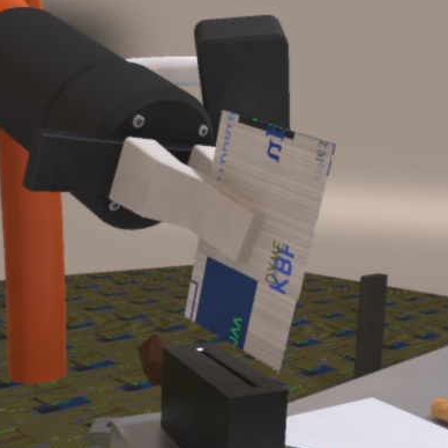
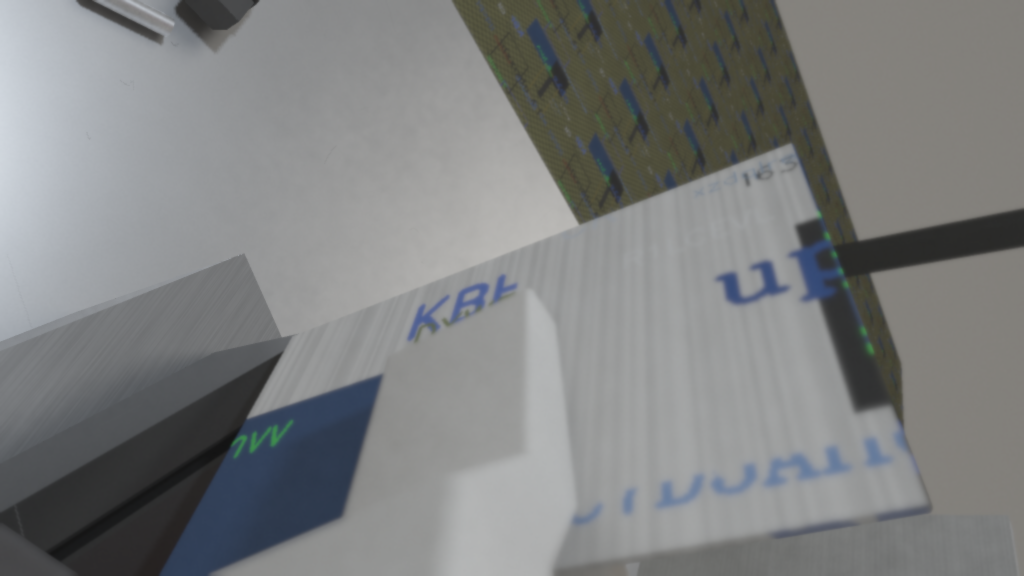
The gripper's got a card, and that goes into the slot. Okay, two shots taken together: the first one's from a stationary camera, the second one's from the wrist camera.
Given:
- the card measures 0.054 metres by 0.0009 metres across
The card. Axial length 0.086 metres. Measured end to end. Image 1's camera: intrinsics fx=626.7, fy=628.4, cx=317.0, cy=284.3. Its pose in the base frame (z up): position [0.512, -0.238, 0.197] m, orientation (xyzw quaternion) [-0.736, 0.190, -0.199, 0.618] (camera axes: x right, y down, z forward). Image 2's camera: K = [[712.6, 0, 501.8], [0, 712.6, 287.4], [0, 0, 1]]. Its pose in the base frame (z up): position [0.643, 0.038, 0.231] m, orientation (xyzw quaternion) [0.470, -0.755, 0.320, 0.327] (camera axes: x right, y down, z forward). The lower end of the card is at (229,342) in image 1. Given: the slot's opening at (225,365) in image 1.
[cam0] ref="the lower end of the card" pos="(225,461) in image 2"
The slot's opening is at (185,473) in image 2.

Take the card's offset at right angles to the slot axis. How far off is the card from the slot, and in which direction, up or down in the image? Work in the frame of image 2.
1 mm up
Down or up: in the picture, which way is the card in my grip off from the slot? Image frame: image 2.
up
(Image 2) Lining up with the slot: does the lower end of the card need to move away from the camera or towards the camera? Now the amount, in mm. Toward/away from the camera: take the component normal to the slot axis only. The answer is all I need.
1 mm towards
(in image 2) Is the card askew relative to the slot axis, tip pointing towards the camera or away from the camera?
towards
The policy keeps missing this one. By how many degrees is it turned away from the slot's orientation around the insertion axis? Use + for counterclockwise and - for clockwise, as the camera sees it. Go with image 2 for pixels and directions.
22°
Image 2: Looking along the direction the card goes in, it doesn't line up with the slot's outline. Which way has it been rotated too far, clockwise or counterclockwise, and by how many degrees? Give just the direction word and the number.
counterclockwise 22
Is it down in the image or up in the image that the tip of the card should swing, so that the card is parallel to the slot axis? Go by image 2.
up
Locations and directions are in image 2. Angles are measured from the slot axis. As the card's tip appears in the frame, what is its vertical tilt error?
Tip tilted down
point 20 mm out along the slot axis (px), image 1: (227,317)
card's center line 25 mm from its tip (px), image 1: (242,284)
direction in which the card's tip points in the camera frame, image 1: [-0.23, 0.93, 0.30]
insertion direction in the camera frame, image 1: [-0.06, 0.99, 0.16]
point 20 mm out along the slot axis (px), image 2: (263,469)
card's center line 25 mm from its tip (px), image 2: (357,420)
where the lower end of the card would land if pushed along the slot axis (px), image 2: (189,463)
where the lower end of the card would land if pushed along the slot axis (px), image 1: (229,366)
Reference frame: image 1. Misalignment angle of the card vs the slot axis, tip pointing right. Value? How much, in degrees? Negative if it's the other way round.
-9
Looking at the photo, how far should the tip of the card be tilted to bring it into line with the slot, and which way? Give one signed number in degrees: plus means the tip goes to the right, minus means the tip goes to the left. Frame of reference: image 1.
9°
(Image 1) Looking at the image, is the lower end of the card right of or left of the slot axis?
right
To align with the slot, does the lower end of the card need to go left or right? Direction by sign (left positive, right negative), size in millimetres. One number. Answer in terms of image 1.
+1
